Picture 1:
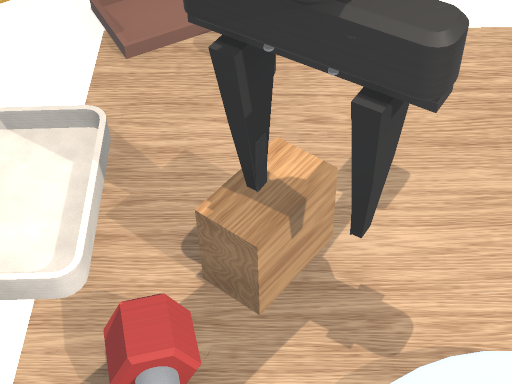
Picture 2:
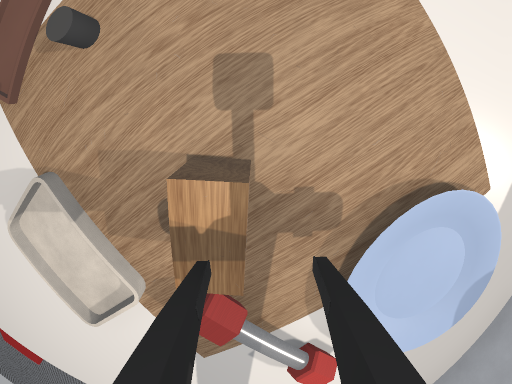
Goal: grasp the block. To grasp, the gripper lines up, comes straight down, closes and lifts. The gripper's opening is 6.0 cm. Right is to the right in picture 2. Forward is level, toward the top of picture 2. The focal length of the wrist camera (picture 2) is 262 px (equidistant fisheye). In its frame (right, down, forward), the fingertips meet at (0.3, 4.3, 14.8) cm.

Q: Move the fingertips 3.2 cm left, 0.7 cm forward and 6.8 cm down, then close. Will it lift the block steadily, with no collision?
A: Yes
